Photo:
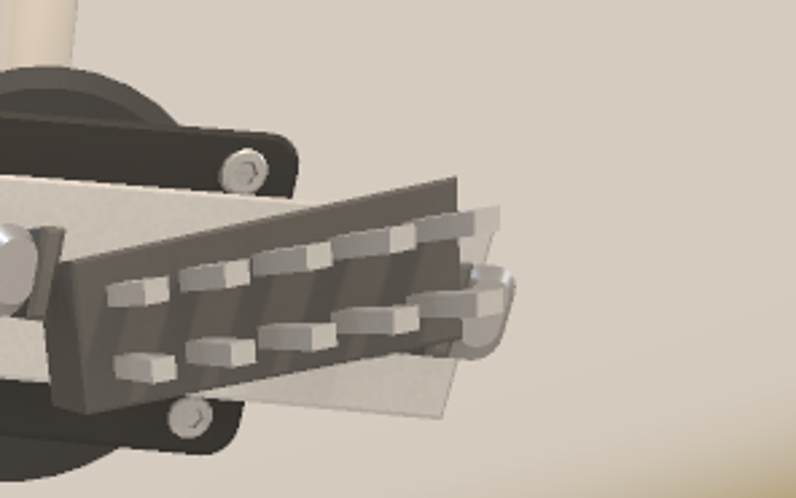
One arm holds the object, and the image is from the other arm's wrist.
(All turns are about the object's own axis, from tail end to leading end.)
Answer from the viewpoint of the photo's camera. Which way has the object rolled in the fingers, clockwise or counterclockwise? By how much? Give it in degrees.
17° counterclockwise

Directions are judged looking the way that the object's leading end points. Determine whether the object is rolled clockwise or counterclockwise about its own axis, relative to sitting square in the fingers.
clockwise

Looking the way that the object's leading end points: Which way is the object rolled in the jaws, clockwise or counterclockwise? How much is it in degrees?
17° clockwise
